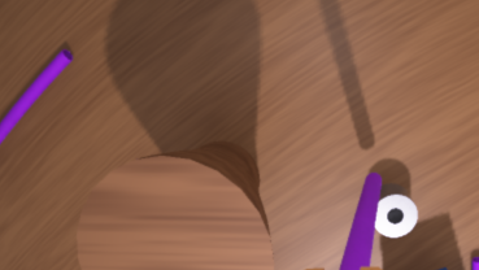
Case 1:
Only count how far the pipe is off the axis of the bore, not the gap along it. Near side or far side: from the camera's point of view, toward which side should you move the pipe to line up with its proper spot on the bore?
Far side

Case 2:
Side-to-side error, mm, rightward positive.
-3 mm

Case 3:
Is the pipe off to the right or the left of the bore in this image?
The left

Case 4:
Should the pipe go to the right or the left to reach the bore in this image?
The right

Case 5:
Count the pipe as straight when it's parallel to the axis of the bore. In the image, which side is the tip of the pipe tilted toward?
Right

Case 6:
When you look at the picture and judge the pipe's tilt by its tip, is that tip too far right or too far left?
The tip is too far right.

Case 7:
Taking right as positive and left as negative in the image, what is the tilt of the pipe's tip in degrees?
7°

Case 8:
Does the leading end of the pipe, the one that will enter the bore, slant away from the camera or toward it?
away
